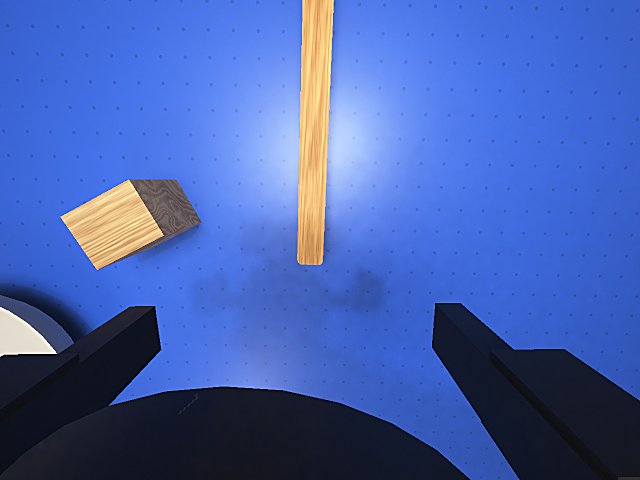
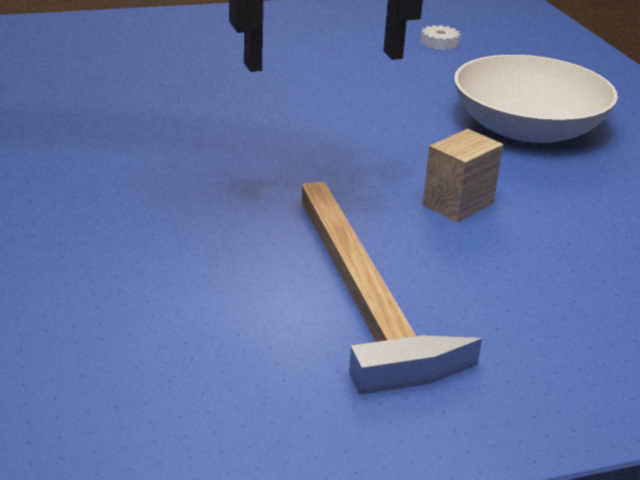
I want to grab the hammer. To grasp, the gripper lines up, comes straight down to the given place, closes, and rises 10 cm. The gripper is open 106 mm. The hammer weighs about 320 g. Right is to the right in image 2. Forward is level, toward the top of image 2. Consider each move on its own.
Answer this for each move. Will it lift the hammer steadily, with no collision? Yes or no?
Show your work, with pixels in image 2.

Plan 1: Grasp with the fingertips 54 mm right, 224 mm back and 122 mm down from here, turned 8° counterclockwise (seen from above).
Open fingertips: [327, 391] and [467, 350]
Their height above the table: 7 mm
Way in: a finger hits the hammer at [475, 337].
Answer: No

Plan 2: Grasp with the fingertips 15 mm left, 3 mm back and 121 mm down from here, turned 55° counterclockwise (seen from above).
Open fingertips: [279, 228] and [317, 169]
Their height above the table: 9 mm
Way in: clear.
The fingers overlap it by 8 mm from their tips.
They only catch its edge, so the first finger pushes it aside.
Answer: No
